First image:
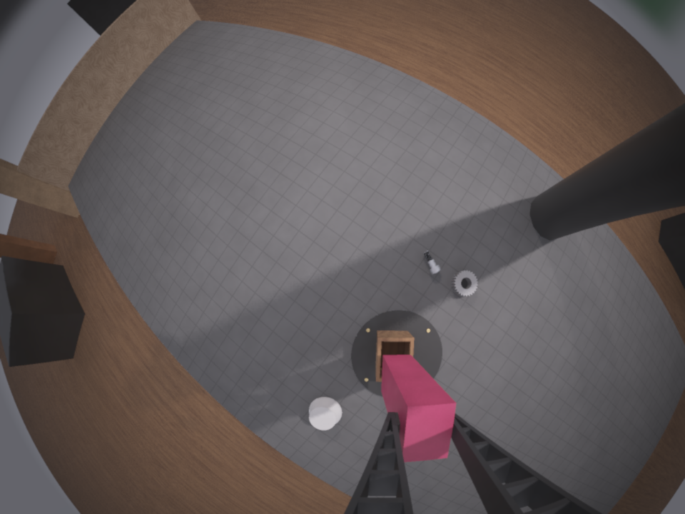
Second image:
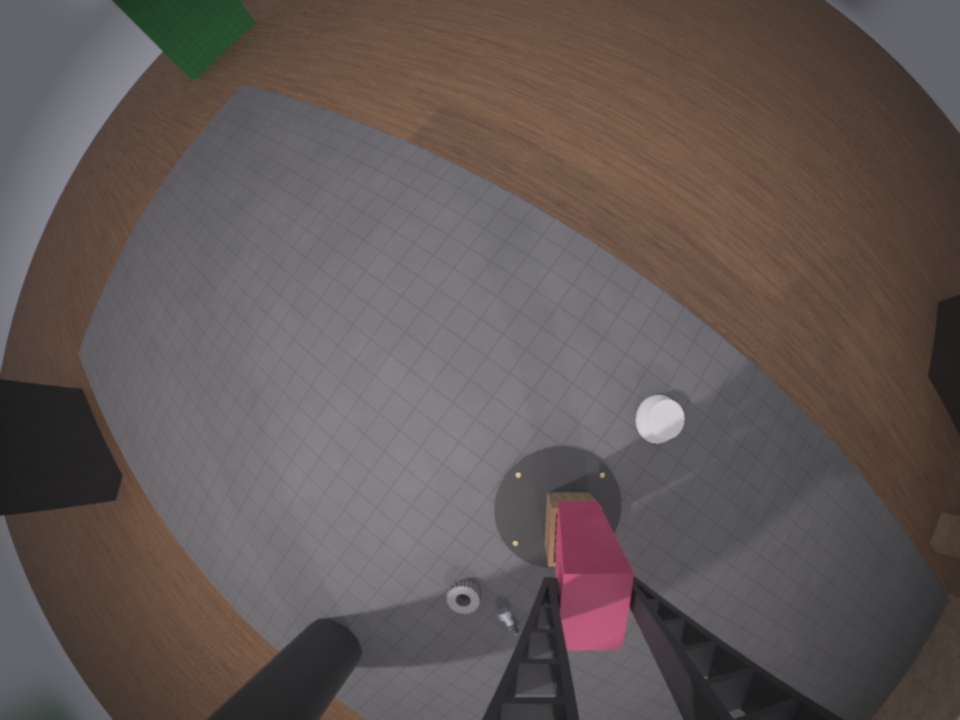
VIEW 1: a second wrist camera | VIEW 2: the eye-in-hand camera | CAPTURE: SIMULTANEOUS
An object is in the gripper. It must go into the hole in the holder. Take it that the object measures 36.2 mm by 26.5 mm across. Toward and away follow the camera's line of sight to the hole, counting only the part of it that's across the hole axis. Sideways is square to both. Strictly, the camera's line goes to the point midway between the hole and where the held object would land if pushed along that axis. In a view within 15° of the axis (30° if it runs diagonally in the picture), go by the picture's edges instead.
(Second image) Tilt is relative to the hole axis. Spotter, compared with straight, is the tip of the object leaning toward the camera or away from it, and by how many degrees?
Away from the camera, 2°

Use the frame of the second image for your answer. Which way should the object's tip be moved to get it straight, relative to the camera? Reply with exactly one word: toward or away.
toward

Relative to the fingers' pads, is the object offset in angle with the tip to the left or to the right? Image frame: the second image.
Right

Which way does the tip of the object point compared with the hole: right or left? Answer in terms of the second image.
Right

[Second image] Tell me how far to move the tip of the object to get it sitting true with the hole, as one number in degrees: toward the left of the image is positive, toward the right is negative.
4°

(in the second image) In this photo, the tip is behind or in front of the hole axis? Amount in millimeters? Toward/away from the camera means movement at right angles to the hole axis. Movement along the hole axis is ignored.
10 mm in front

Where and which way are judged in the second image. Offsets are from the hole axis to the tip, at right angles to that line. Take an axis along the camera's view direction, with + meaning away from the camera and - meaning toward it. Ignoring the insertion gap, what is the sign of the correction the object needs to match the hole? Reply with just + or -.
+

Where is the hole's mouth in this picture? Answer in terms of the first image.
[395, 360]

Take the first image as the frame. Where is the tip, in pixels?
[395, 373]

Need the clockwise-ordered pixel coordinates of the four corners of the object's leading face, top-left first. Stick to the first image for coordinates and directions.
[382, 355], [410, 354], [408, 390], [381, 390]

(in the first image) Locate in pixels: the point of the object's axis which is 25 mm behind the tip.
[400, 381]

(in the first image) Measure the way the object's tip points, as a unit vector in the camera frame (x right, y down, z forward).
[0.03, 0.11, 0.99]

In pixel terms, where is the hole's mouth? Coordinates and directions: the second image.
[575, 538]

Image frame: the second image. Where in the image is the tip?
[576, 526]

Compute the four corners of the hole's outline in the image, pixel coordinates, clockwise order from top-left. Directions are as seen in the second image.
[556, 513], [596, 512], [592, 561], [553, 562]

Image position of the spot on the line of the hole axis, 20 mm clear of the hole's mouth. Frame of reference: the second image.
[579, 547]

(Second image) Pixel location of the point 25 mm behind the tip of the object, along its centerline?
[578, 538]

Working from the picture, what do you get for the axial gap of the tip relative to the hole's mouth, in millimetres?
7

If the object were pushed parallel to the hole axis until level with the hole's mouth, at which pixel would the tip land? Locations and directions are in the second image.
[574, 523]

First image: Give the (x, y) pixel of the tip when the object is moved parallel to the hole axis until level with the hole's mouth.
[395, 371]

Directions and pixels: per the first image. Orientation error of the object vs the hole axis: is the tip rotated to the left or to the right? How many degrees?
4° left

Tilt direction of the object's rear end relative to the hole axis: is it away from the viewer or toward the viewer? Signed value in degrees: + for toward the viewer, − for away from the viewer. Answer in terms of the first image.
-1

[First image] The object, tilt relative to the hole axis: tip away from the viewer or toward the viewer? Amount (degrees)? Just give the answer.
1° toward
